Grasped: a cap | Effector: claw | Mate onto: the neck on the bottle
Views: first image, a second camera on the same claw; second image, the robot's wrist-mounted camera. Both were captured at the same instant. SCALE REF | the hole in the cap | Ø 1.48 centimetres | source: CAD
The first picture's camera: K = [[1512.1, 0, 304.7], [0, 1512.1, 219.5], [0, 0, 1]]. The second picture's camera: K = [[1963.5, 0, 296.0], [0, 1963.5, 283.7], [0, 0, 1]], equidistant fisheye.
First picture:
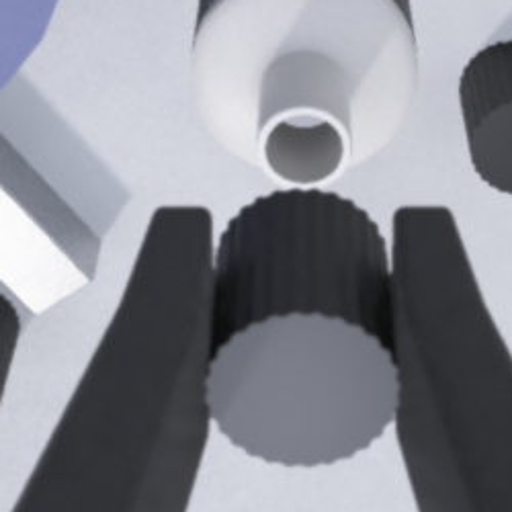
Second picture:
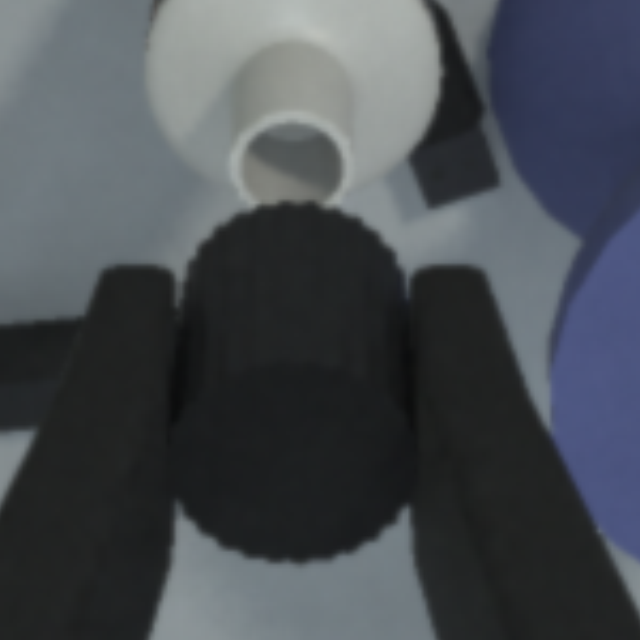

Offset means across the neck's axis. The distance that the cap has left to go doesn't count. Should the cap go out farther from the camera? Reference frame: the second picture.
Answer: Yes
